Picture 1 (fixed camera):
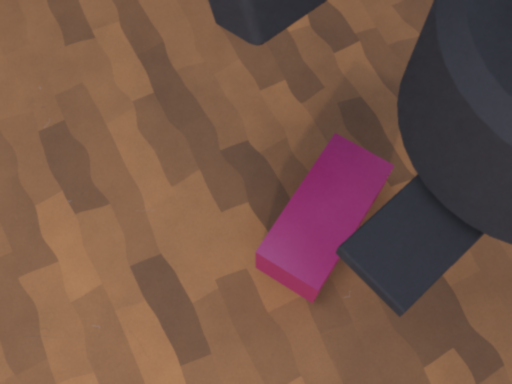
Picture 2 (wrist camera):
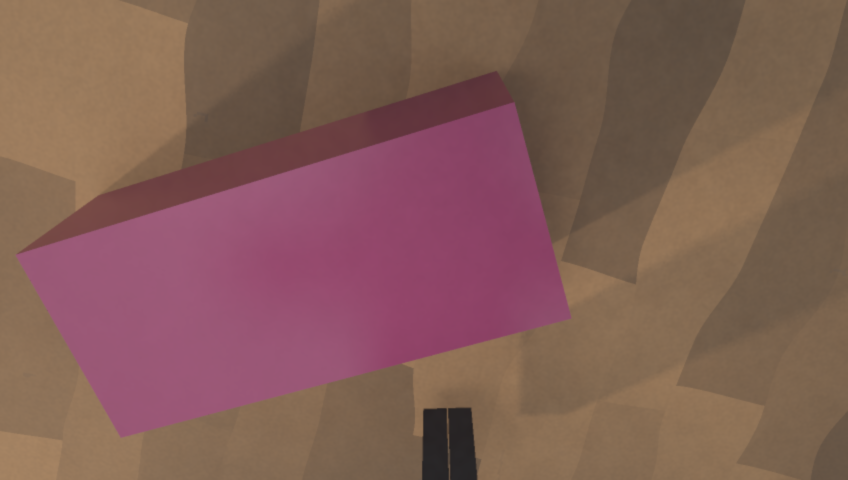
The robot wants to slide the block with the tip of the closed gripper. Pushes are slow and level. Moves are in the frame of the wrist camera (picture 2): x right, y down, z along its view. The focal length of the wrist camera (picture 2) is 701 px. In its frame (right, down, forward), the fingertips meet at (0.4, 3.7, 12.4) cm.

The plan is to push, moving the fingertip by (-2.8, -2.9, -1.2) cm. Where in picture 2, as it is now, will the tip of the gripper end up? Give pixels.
(273, 286)

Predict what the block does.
It slides, and turns clockwise by about 25° (seen from above).
